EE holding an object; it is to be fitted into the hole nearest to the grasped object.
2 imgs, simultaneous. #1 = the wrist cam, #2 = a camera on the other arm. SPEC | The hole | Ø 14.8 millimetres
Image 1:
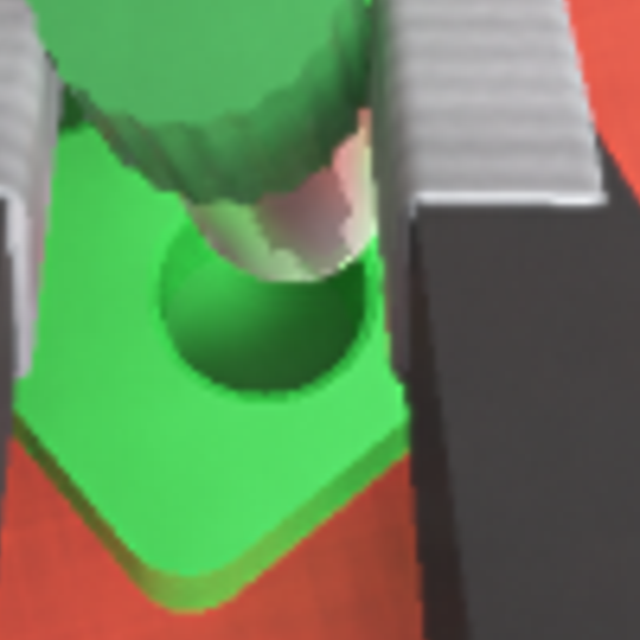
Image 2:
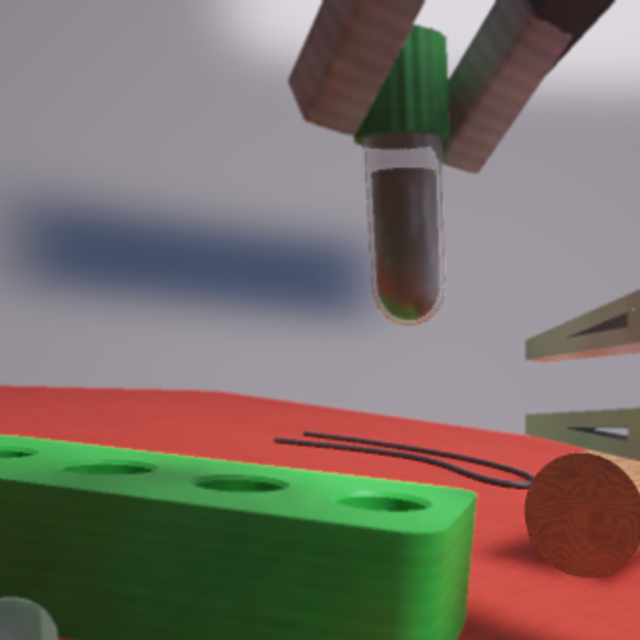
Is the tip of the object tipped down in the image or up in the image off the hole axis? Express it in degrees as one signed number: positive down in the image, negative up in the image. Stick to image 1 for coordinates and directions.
0
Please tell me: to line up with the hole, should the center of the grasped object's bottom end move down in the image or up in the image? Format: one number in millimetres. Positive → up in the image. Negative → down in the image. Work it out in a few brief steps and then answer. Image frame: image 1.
Tip at [299, 206], hole at [262, 288]
Gap along the axis ≈ 28.0 mm
Pushed straight in, it lands at [285, 313]
Its miss has a component of 24.9 px down in the image
Scale that way ≈ 14.01 px/mm
Offset = 24.9 / 14.01 = 1.8 mm
=> +1.8
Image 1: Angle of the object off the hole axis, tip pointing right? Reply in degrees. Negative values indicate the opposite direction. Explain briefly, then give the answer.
Tip at [299, 206]
30 mm back along its center line: [221, 45]
If it were straight, that would be at [323, 38]
The difference has a component of 101.9 px left
At about 21.21 px/mm, that's 101.9 / 21.21 = 4.8 mm
Its upper end leans asin(4.8 / 30) = 9° that way, so its tip points right
=> +9
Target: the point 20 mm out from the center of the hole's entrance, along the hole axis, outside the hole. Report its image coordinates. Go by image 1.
[270, 213]
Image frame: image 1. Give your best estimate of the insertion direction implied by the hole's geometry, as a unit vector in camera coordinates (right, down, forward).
[0.00, 0.25, 0.97]
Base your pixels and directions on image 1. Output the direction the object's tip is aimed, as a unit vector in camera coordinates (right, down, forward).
[0.16, 0.24, 0.96]
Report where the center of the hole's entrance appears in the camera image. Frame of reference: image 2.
[381, 500]
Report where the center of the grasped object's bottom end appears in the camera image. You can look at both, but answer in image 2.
[410, 325]
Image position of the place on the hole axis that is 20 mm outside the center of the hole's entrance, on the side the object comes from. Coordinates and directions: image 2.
[391, 375]
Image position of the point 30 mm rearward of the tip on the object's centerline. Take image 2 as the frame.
[401, 119]
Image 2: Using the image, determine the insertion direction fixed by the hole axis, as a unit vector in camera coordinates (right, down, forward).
[-0.08, 0.99, 0.10]
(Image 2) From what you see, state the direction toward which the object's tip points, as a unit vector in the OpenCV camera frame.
[0.04, 0.98, 0.21]
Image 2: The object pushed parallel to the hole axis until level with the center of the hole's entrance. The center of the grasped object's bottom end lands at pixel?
[396, 502]
